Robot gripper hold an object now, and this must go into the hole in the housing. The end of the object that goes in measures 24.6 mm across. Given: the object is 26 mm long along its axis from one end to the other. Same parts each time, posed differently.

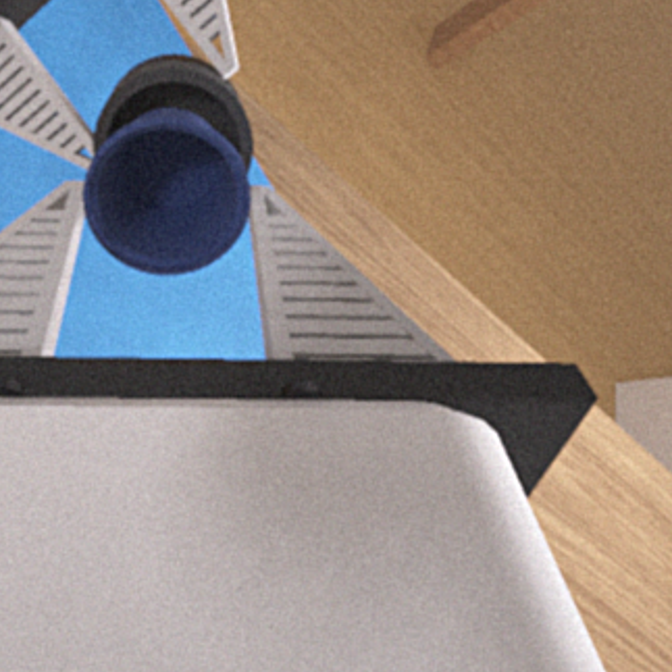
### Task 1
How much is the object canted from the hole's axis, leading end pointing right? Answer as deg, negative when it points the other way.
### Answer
0

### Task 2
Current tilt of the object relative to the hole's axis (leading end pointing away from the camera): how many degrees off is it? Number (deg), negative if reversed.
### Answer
0

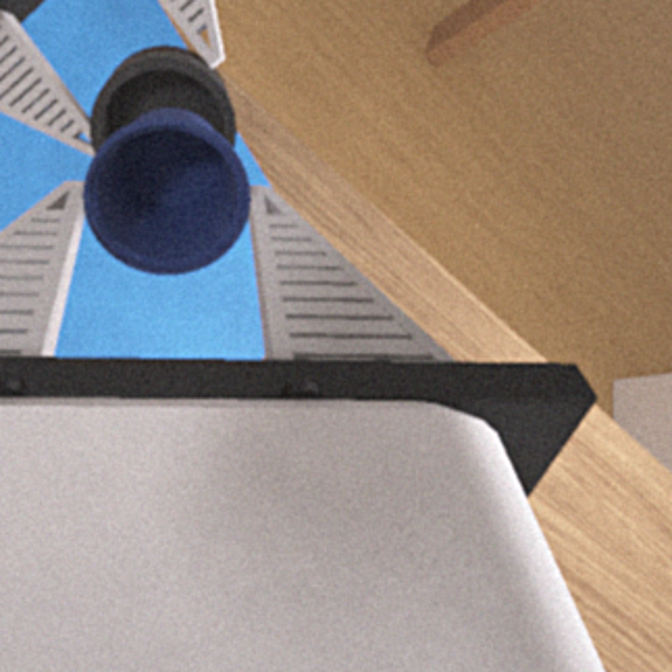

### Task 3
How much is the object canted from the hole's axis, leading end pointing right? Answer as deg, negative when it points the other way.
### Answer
0

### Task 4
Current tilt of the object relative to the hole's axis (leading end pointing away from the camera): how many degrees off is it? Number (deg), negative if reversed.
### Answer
0

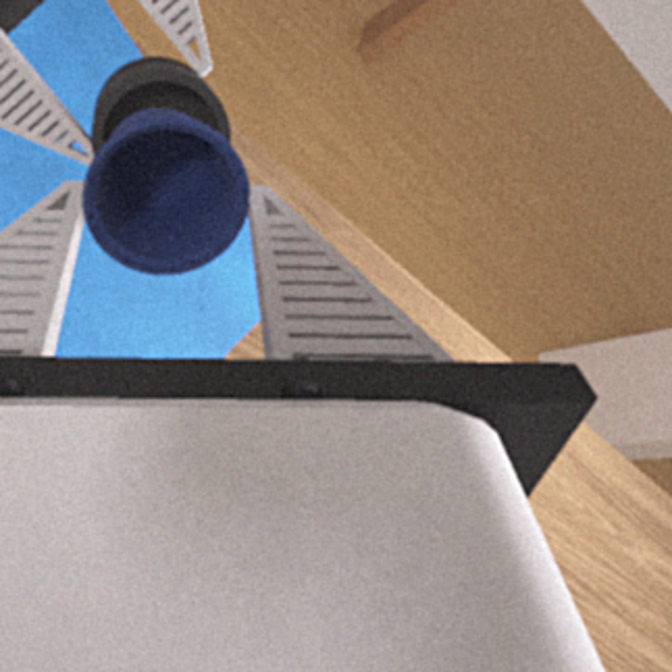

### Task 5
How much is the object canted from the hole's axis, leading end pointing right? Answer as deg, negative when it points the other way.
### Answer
0

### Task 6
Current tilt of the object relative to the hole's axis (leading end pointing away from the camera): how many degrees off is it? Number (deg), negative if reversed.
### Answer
0
